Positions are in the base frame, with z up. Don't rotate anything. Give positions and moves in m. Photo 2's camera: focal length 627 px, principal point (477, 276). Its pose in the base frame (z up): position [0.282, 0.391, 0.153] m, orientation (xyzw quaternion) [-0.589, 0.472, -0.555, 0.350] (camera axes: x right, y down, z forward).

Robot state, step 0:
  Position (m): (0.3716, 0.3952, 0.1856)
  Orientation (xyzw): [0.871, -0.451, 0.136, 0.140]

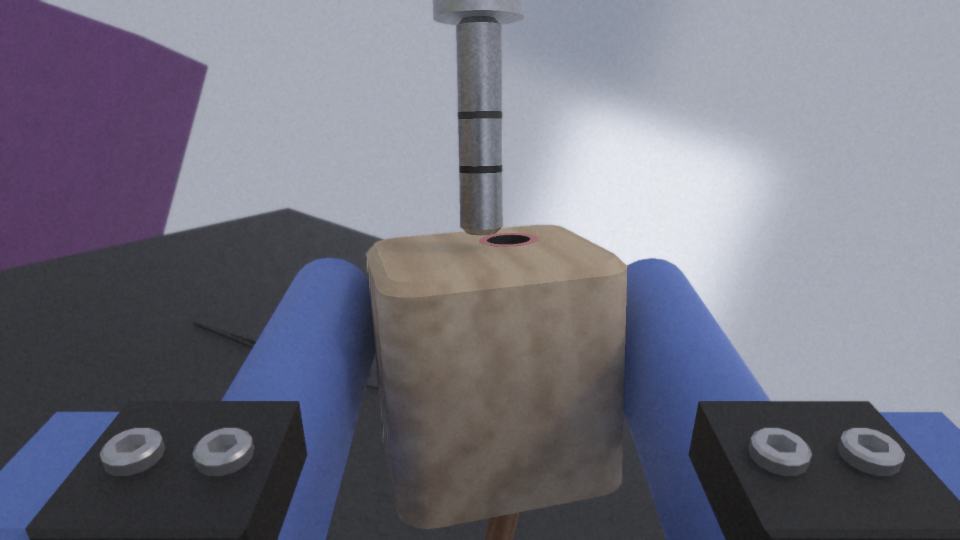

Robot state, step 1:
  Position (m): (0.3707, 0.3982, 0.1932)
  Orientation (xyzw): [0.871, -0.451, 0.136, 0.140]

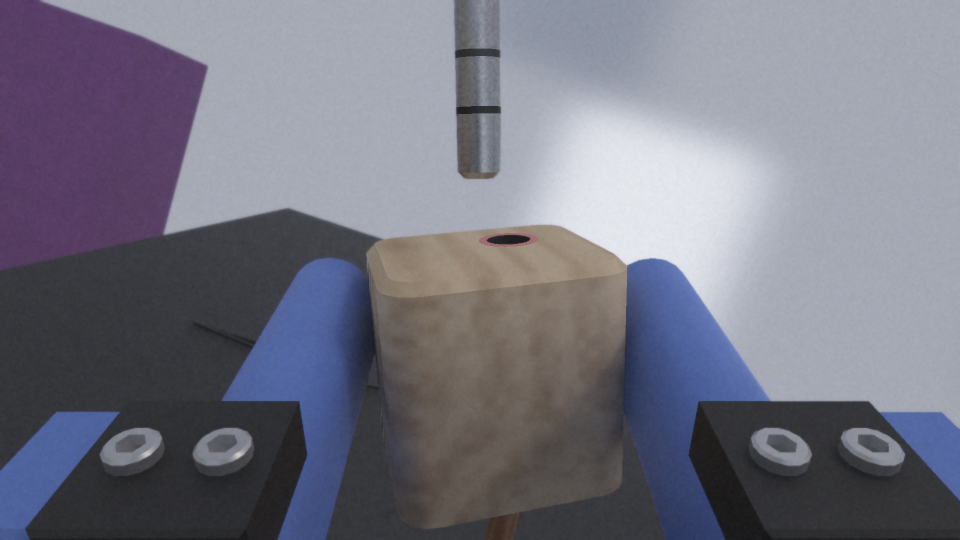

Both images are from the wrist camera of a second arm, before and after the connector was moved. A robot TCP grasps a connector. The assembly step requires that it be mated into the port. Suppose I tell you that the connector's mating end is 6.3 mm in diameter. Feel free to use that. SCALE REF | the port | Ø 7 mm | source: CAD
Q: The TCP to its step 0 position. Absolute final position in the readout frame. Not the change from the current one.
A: (0.3716, 0.3952, 0.1856)
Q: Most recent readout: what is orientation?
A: [0.871, -0.451, 0.136, 0.140]
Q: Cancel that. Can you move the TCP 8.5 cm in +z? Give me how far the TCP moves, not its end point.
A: (0.0000, 0.0000, 0.0850)
